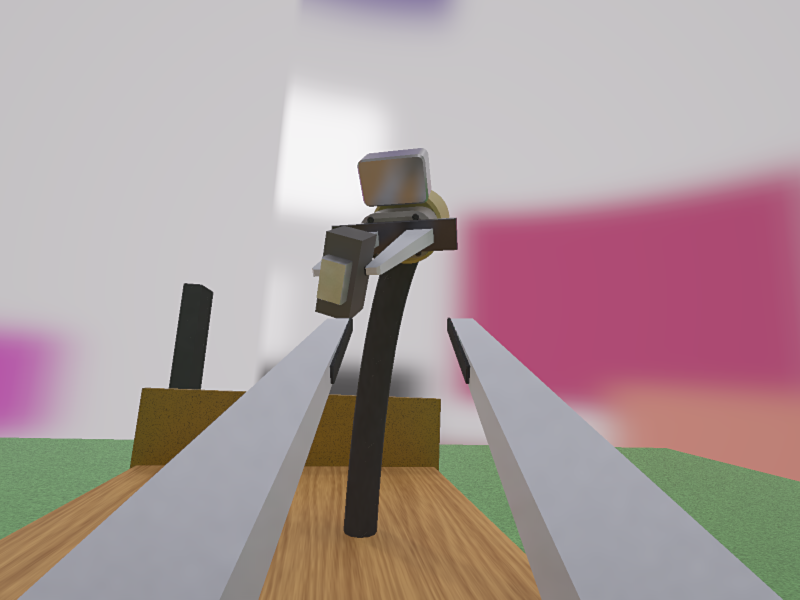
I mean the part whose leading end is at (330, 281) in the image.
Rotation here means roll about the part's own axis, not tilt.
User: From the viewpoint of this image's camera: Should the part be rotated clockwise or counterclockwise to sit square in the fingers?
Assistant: counterclockwise
